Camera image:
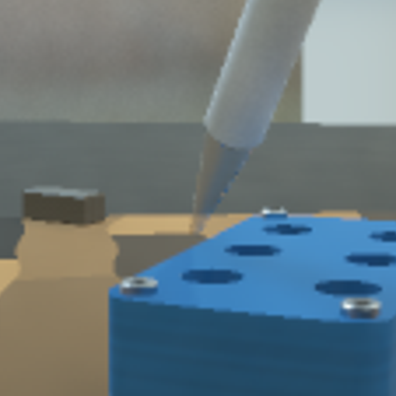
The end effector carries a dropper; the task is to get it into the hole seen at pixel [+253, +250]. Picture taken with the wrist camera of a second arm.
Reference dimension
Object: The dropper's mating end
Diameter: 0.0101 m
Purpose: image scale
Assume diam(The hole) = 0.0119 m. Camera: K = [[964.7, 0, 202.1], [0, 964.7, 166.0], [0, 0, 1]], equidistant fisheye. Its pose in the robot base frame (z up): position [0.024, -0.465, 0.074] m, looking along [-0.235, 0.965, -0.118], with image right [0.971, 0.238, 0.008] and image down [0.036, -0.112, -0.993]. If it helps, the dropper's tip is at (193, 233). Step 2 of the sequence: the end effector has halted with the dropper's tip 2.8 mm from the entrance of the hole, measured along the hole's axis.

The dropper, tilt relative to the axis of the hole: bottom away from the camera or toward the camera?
Away

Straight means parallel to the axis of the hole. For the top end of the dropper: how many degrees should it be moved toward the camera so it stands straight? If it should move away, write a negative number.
-38°

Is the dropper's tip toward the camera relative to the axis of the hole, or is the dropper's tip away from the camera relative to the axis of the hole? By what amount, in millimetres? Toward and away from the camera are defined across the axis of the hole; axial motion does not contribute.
Unclear from this view: probably between 4.0 mm toward and 11.0 mm away. A closer look or another angle would help.

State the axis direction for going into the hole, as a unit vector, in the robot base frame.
[0.00, 0.00, -1.00]

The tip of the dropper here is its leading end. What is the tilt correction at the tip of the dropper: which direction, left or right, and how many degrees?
Right, 15°

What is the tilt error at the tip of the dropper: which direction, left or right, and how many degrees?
Left, 15°

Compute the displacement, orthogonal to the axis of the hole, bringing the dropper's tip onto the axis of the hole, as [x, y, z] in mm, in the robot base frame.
[12.9, -0.4, 0.0]

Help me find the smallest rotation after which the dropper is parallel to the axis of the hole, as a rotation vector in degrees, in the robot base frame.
[-33, -24, 0]
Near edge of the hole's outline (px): (254, 256)
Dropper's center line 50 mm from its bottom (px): (264, 49)
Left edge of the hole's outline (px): (225, 249)
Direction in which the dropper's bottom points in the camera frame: [-0.25, 0.68, 0.68]
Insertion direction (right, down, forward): [-0.01, 0.99, 0.12]
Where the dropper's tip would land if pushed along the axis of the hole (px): (193, 246)
